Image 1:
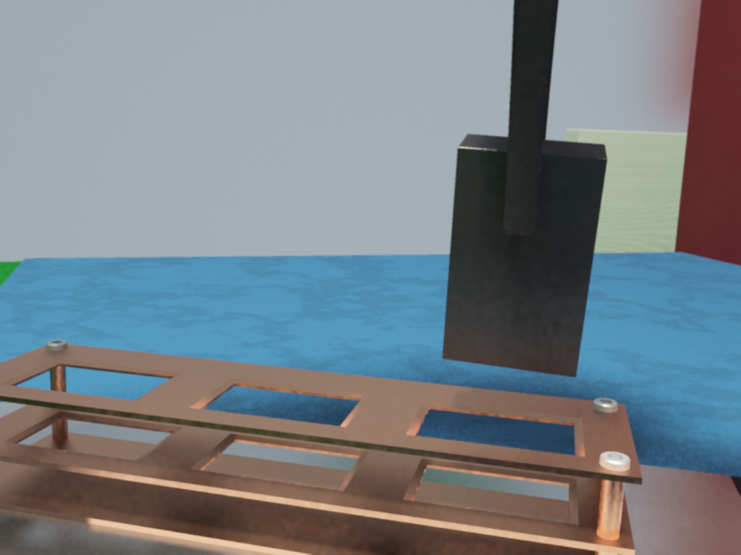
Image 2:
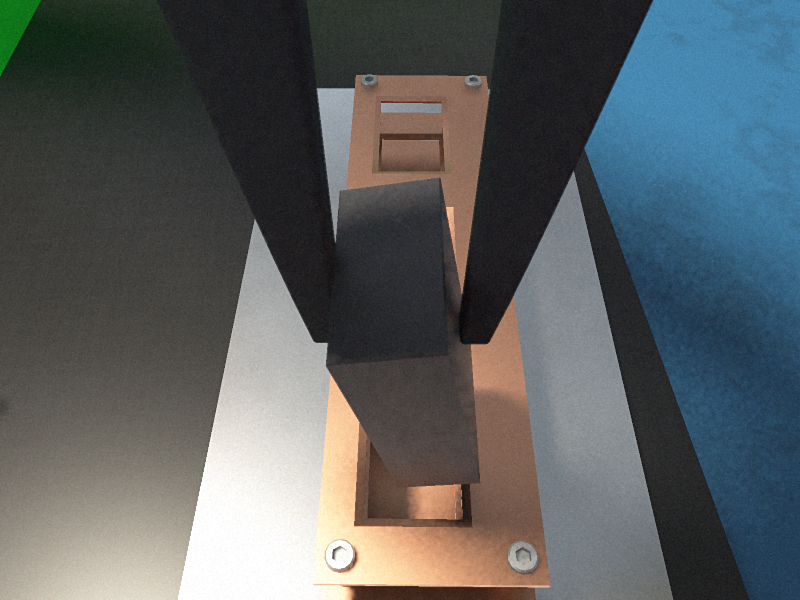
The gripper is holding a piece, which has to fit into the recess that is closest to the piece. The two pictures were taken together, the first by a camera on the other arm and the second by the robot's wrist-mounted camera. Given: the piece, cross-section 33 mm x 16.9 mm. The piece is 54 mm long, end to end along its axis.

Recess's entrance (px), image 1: [497, 426]
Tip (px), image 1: [510, 353]
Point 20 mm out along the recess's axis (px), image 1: [502, 350]
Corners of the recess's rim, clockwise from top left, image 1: [430, 403], [574, 419], [575, 452], [415, 432]
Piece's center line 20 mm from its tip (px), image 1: [518, 281]
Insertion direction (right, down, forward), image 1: [-0.03, 0.98, 0.18]
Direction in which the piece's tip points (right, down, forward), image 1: [-0.03, 0.93, 0.36]
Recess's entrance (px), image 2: [412, 438]
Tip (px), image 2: [436, 411]
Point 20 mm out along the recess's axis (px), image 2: [414, 399]
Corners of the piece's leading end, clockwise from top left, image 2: [399, 349], [470, 343], [480, 483], [398, 488]
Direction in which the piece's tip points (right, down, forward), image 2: [0.18, 0.55, 0.81]
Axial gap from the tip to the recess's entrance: 18.1 mm
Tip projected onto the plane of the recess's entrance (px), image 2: [433, 445]
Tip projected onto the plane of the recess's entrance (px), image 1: [505, 420]

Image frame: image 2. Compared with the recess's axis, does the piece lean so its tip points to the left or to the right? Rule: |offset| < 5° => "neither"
Right

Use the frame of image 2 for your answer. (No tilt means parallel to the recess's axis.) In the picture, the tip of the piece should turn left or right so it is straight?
left

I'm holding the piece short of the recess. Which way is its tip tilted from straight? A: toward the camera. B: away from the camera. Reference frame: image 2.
B

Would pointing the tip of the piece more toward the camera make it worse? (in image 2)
No

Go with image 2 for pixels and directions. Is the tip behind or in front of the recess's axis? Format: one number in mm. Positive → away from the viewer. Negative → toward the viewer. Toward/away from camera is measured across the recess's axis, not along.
-1.4

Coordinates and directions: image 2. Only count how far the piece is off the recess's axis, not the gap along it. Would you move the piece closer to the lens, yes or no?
No
